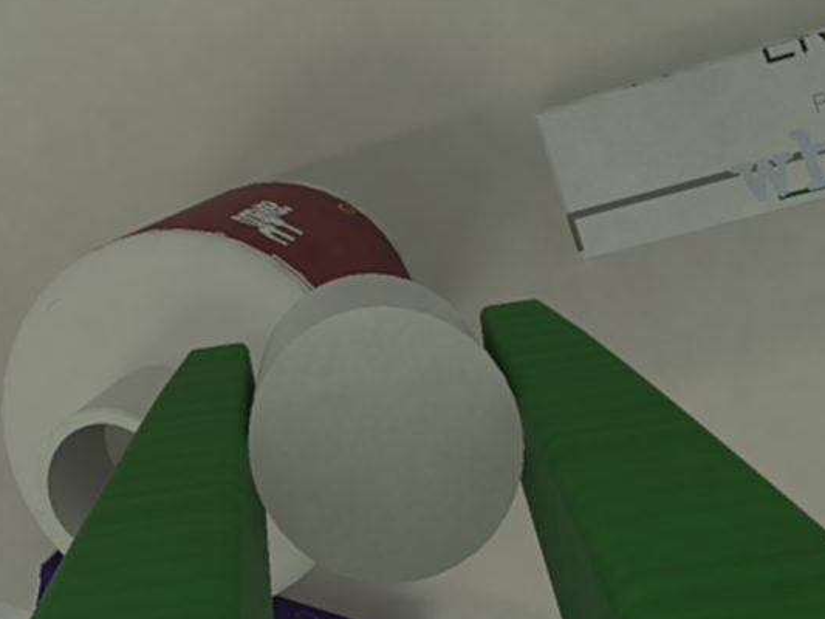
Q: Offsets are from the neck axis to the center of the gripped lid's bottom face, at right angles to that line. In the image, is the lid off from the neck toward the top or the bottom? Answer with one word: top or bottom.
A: top
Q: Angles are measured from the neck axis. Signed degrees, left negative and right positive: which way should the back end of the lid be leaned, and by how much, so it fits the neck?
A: -12°
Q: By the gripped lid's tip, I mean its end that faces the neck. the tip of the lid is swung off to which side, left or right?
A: left
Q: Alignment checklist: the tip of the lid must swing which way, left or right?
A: right
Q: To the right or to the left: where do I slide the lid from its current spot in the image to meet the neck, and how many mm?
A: To the left, 29.7 mm
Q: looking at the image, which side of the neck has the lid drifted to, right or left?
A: right
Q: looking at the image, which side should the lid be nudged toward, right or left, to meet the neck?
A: left
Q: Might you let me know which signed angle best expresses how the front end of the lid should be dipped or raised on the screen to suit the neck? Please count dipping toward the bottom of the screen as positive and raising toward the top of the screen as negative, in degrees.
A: -3°
